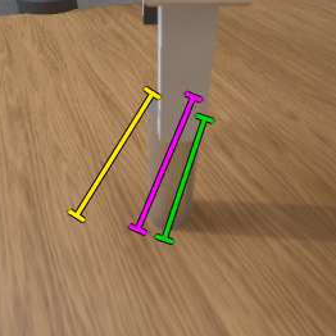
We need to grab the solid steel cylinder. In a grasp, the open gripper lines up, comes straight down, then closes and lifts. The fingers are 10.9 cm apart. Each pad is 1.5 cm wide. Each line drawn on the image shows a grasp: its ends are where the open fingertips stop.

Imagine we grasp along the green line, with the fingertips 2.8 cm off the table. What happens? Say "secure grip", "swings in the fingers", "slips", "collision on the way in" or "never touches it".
secure grip
